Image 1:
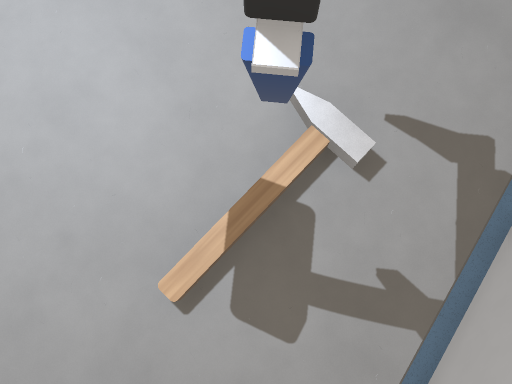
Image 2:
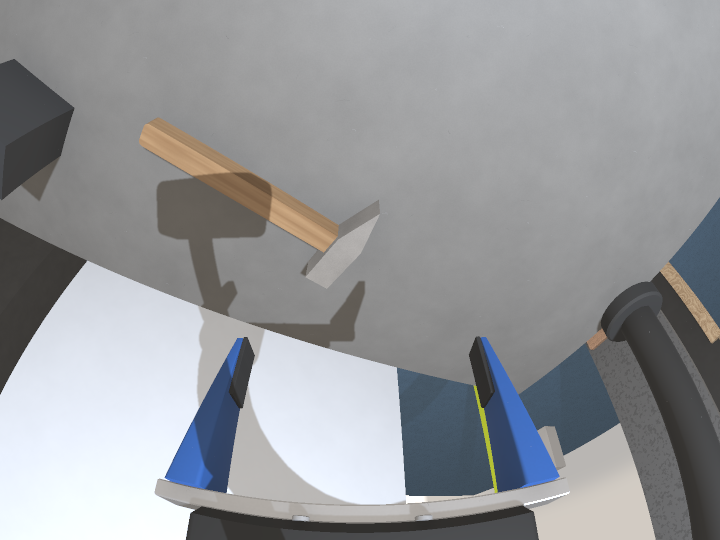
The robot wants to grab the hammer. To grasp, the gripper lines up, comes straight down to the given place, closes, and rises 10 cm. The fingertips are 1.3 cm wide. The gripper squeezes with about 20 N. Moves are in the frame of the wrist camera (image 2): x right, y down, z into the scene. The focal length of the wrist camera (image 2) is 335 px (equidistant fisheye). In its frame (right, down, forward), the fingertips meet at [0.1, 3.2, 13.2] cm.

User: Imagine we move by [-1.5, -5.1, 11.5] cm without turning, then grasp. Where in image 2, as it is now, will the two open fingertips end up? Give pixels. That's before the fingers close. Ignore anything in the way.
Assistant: [279, 244] and [402, 243]

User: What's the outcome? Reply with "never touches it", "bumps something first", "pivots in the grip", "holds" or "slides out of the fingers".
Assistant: holds
